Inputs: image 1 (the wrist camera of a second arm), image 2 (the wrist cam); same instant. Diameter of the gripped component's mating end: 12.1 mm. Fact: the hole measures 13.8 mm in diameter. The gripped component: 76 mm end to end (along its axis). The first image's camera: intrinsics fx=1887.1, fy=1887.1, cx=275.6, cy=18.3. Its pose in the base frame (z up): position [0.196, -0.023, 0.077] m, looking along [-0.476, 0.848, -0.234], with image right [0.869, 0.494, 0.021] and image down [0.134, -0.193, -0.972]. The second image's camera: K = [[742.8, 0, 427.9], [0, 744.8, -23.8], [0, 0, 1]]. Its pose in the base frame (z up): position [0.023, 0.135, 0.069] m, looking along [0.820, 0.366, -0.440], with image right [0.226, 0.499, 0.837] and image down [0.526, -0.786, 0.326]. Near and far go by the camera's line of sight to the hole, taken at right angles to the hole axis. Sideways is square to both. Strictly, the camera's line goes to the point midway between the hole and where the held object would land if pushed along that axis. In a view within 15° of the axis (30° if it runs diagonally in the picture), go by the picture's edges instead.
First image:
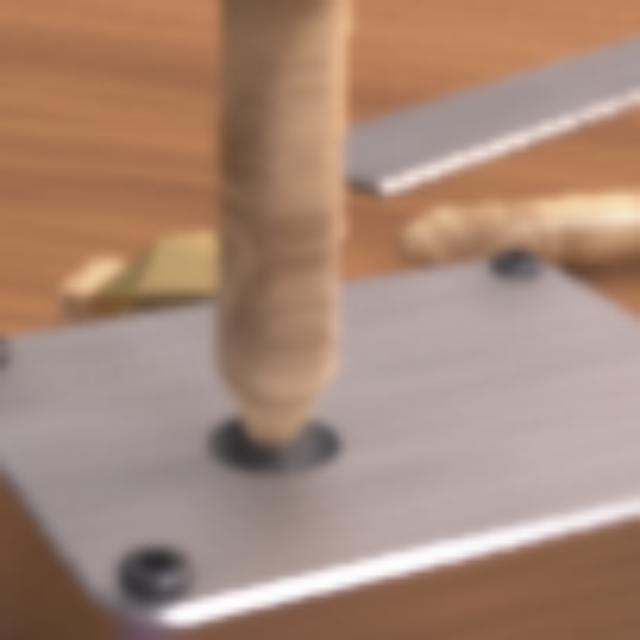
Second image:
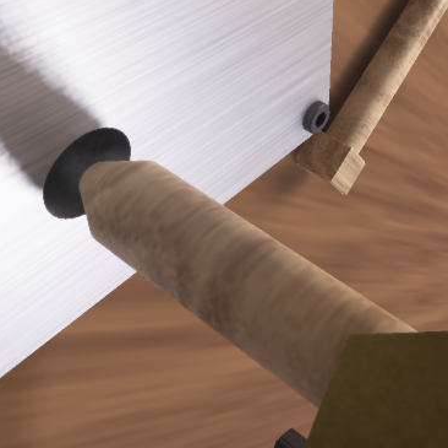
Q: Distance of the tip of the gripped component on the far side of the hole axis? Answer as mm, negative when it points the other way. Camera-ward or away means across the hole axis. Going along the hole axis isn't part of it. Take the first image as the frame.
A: -0.1
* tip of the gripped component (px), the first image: [273, 432]
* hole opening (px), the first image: [273, 442]
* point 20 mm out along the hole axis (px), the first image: [277, 253]
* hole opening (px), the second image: [89, 173]
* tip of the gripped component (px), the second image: [94, 177]
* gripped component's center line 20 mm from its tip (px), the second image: [194, 247]
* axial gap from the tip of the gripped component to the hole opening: 1.2 mm
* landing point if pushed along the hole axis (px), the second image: [89, 174]
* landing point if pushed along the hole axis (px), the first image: [273, 443]
